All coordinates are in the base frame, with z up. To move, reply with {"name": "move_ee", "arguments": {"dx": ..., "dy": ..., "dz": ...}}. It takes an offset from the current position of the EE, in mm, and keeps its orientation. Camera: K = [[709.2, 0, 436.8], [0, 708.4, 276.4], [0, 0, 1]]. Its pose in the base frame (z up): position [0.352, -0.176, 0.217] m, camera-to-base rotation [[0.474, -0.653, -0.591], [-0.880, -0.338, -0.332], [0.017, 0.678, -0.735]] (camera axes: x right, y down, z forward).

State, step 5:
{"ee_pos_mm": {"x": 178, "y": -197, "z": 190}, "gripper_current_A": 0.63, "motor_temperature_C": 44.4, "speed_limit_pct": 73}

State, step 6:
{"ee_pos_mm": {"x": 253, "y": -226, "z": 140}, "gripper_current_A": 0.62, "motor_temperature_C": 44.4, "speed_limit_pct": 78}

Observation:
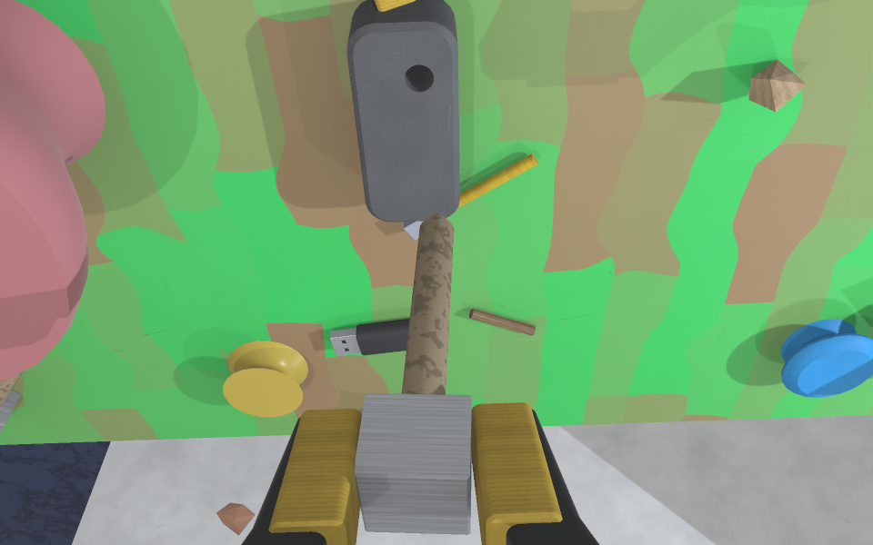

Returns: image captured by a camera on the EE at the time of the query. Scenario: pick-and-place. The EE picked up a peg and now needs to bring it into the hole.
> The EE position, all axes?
{"x": 253, "y": -226, "z": 140}
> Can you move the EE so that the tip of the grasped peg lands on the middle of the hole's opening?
{"name": "move_ee", "arguments": {"dx": 7, "dy": 9, "dz": -54}}
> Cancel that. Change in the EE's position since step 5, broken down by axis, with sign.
{"x": 75, "y": -29, "z": -50}
